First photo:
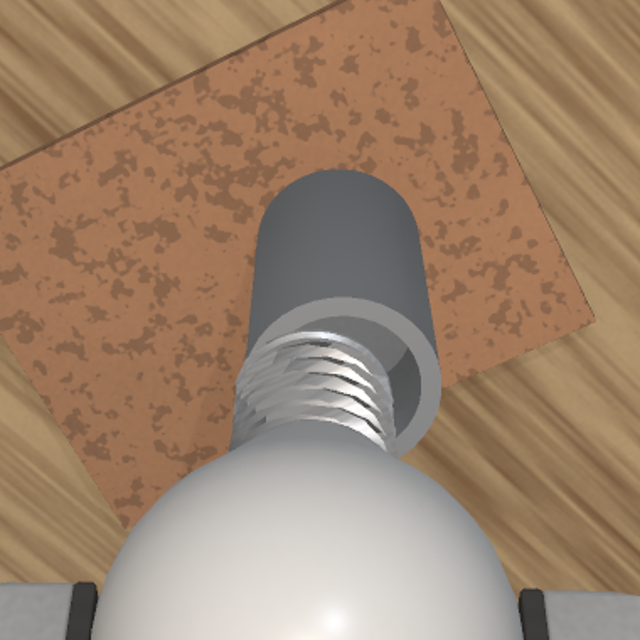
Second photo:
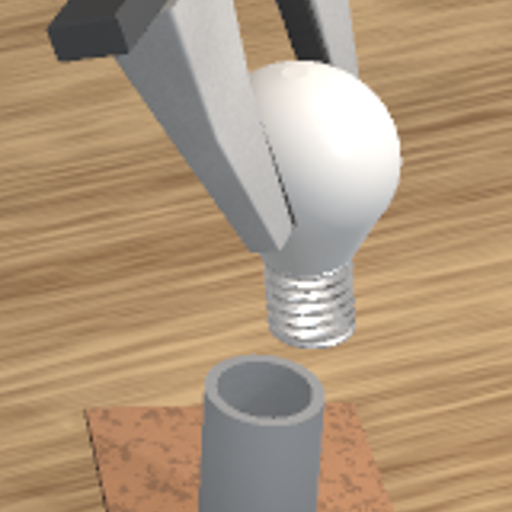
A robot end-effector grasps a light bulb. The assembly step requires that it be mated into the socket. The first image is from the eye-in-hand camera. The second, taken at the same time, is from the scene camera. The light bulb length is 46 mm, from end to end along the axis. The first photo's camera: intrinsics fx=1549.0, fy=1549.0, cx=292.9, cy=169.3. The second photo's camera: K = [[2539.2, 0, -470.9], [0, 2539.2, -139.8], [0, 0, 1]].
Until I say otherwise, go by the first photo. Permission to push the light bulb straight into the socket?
Not yet. Tilt the light bulb's tail end 7° to the near side, pivoting on its leading end. Shift the light bulb 0.26 cm right and 0.63 cm to the far side. Then guide it straight in.
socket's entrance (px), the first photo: (342, 387)
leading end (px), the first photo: (314, 391)
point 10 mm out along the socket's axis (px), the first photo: (344, 440)
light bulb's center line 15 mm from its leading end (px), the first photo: (311, 502)
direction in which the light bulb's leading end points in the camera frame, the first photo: [0.03, -0.45, 0.89]
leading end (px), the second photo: (311, 327)
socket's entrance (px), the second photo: (264, 389)
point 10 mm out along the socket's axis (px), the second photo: (267, 339)
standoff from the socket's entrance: 1.25 cm
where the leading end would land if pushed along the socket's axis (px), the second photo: (307, 390)
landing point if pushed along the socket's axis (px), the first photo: (314, 328)
